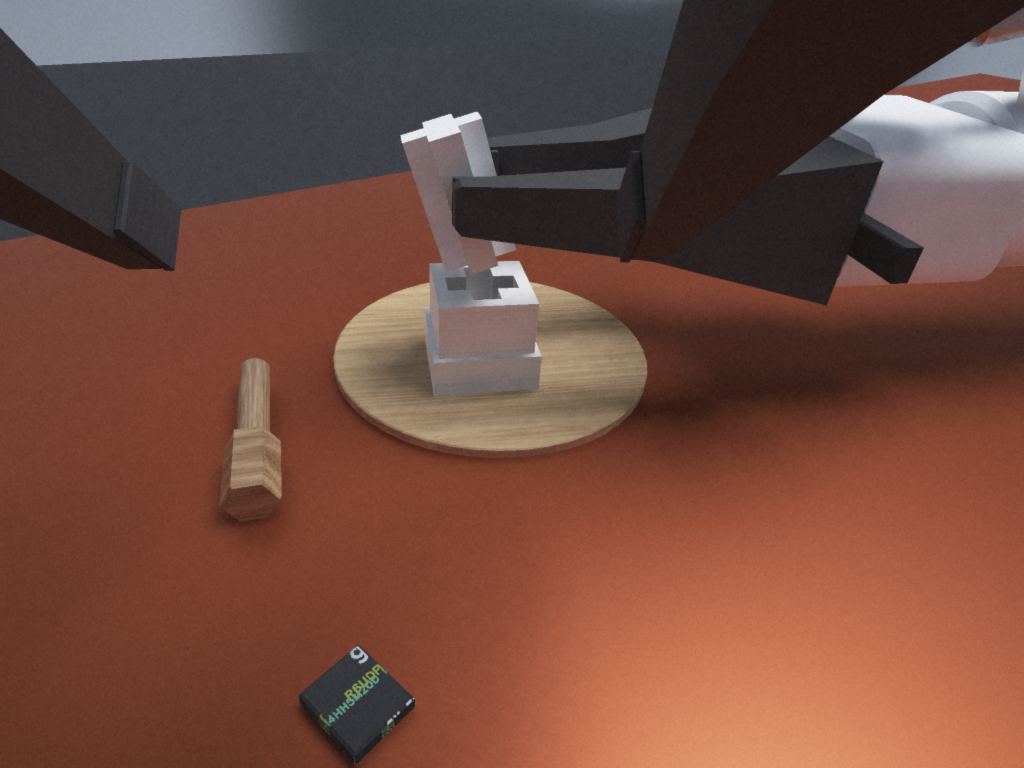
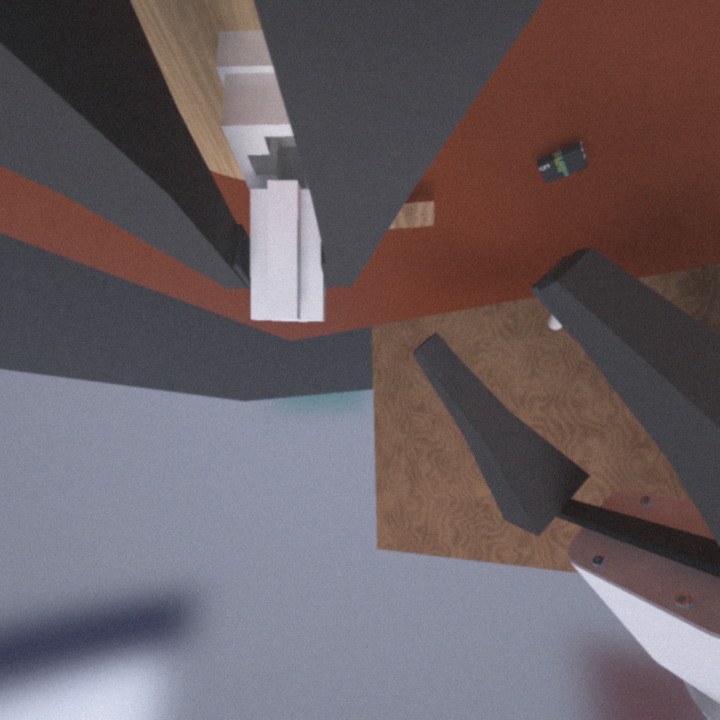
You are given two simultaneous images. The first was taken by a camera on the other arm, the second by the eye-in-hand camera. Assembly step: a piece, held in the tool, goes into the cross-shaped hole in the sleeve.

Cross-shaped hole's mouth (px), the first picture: (481, 282)
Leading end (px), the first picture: (479, 255)
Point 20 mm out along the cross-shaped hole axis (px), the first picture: (483, 224)
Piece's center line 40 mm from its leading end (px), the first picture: (440, 127)
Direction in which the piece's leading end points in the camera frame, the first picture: [0.24, 0.78, 0.59]
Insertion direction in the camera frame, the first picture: [-0.06, 0.81, 0.58]
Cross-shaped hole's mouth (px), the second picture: (287, 164)
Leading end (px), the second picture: (289, 194)
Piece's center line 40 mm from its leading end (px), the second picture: (289, 319)
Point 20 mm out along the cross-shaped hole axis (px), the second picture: (285, 219)
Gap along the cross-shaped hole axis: 10.0 mm
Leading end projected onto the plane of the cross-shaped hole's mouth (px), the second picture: (290, 167)
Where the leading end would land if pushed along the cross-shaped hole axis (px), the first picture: (478, 284)

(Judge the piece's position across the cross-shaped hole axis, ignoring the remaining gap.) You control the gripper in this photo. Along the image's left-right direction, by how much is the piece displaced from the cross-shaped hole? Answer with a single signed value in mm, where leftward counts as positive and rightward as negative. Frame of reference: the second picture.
-1.2 mm

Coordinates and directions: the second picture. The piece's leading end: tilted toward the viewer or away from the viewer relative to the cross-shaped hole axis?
Toward

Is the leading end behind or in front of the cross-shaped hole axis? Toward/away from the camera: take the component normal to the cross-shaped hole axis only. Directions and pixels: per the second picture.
Behind

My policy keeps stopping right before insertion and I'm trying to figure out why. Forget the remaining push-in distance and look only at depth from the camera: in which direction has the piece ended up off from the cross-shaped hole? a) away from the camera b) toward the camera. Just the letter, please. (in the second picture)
a

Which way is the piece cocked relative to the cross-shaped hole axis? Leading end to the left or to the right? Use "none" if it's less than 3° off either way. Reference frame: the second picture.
none

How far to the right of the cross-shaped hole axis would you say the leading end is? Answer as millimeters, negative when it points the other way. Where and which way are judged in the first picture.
-1.2

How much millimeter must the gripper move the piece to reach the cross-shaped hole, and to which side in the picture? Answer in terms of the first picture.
1.2 mm to the right

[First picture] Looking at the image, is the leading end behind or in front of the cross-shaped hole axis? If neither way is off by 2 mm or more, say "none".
none

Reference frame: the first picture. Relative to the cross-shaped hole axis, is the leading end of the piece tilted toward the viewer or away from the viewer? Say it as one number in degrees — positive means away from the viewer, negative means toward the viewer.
0.9
